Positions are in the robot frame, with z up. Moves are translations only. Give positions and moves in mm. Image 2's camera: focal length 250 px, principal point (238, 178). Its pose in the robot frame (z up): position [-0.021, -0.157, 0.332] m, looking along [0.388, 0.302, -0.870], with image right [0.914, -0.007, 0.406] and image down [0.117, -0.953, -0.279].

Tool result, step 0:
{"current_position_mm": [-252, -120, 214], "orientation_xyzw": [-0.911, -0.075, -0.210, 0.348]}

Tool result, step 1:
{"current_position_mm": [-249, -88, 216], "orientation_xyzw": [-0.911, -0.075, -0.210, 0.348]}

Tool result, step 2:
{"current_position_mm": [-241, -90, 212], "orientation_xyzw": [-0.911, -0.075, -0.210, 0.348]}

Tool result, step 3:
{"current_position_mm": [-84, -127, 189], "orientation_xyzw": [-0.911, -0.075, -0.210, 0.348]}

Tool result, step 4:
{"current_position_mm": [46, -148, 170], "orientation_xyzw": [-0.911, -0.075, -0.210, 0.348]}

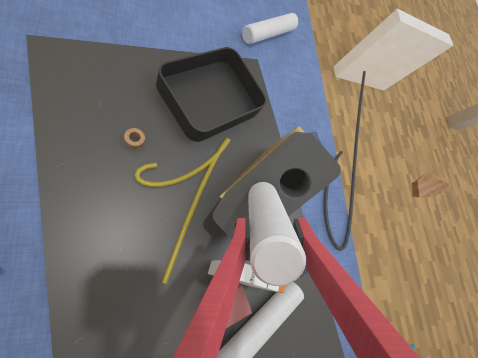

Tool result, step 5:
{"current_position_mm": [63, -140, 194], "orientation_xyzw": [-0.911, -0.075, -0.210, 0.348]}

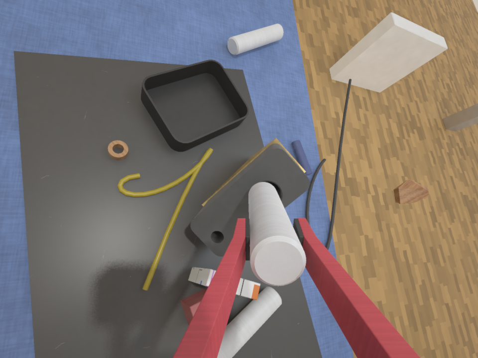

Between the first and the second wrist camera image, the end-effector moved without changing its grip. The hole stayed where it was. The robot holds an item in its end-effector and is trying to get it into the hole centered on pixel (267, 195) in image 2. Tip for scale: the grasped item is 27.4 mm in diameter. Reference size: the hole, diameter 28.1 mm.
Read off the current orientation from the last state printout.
[-0.911, -0.075, -0.210, 0.348]
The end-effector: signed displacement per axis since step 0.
[315, -20, -20]
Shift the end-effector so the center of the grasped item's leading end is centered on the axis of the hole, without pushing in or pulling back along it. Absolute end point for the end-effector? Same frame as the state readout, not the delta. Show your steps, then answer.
Now at [63, -140, 194]
Move by [4, -2, 1]
x: 63 + 4 = 67
y: -140 - 2 = -142
z: 194 + 1 = 195
=> [67, -142, 195]
